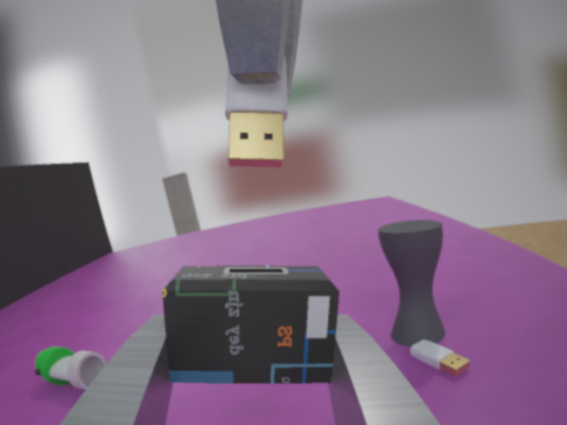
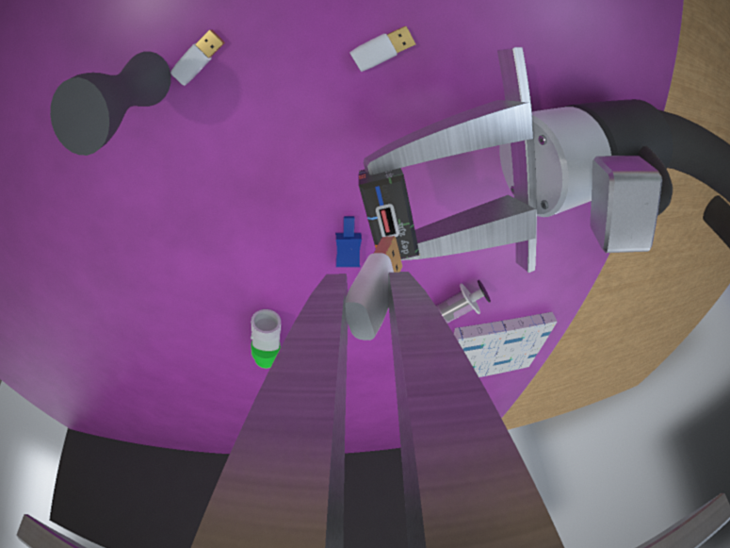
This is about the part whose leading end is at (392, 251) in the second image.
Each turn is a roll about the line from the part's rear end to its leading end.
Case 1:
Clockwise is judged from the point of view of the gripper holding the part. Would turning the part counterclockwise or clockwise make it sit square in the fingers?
clockwise
